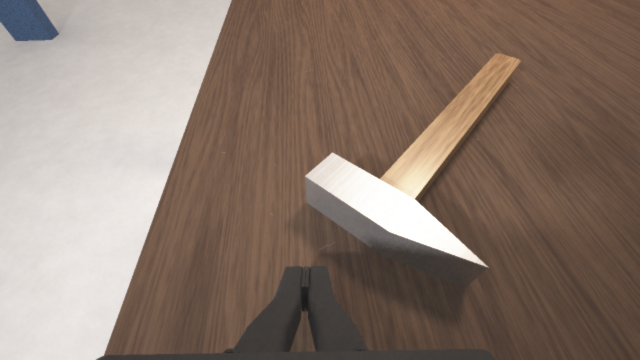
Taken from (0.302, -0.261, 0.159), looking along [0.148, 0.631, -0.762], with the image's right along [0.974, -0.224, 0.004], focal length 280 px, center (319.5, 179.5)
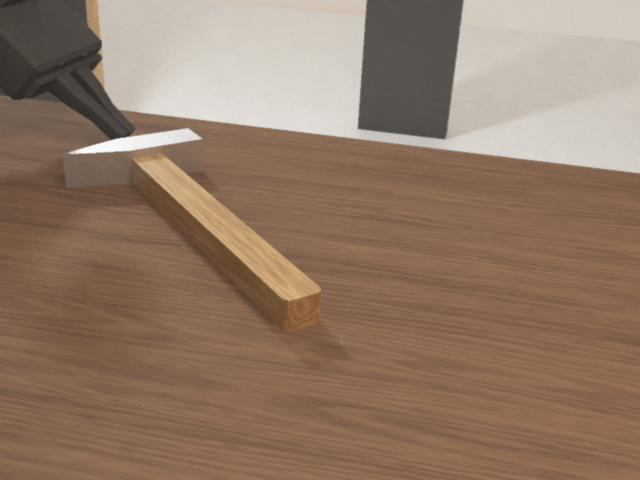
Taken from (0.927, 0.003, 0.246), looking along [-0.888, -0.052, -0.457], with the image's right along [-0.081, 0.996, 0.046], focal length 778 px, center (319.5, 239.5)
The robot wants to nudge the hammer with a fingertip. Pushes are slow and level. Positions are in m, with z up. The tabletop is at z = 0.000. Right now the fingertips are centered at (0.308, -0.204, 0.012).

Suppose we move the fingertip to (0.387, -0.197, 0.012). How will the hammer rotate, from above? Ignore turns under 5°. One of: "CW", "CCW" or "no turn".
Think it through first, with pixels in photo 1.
The push goes from (306, 277) to (435, 236).
In photo 1, it goes mostly right.
The center of mass is at (387, 196).
The push's line passes below the center of mass.
Pushing right, below the center of mass, turns it counterclockwise.
Answer: CCW
